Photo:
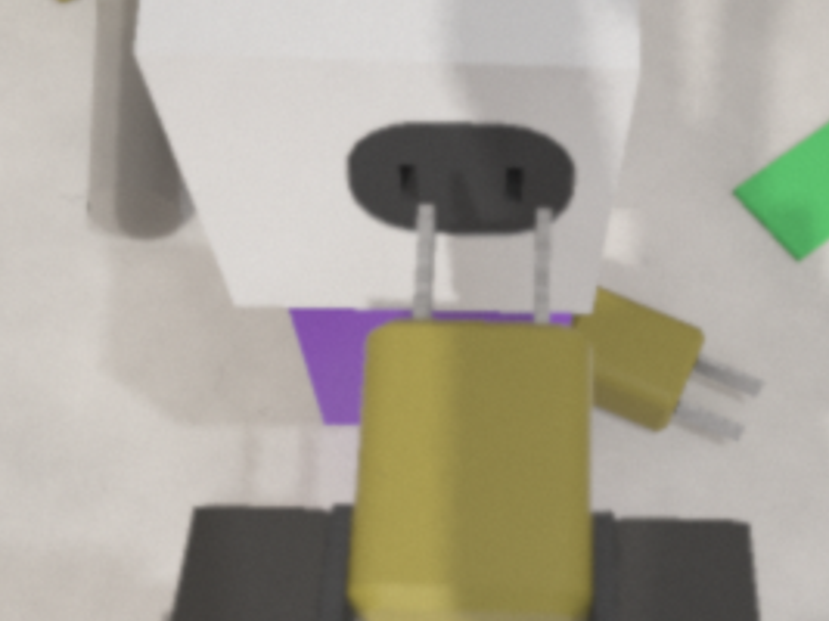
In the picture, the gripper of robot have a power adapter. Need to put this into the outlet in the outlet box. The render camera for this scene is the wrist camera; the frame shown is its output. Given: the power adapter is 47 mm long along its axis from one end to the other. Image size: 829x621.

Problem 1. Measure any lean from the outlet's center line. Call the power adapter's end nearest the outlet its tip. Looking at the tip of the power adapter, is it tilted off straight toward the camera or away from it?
Away
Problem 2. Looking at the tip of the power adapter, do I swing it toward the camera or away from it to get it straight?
Toward
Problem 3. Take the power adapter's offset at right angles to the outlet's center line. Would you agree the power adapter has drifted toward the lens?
Yes
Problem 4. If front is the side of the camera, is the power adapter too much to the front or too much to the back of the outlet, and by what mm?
Too much to the front, 9.6 mm.
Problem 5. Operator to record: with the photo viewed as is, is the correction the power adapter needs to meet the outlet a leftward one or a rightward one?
Leftward
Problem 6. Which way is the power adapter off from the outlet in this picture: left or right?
right
